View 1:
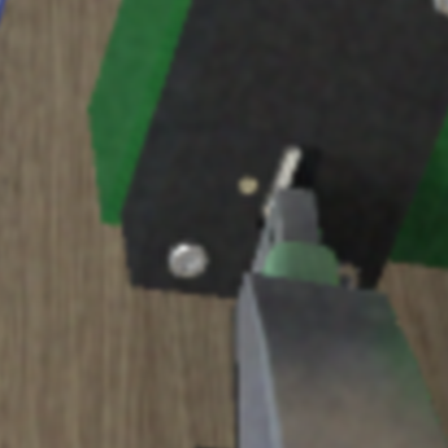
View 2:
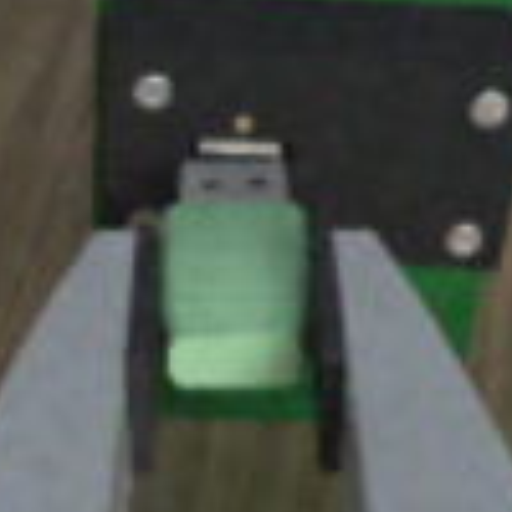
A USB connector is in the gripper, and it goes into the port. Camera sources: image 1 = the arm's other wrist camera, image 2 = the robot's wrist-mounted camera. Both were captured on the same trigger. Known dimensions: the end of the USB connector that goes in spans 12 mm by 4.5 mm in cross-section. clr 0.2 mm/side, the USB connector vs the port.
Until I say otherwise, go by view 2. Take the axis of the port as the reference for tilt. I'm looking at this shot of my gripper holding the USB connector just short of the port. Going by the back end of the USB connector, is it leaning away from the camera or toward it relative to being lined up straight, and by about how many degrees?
Toward the camera, 8°
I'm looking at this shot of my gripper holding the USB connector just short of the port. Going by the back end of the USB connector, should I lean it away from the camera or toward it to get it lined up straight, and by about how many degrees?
Away from the camera, 8°
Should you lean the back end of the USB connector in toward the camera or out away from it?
away
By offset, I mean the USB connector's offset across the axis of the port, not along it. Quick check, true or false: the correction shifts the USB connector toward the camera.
False
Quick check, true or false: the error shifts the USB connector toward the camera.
True
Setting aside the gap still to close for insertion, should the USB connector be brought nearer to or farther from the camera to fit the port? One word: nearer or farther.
farther
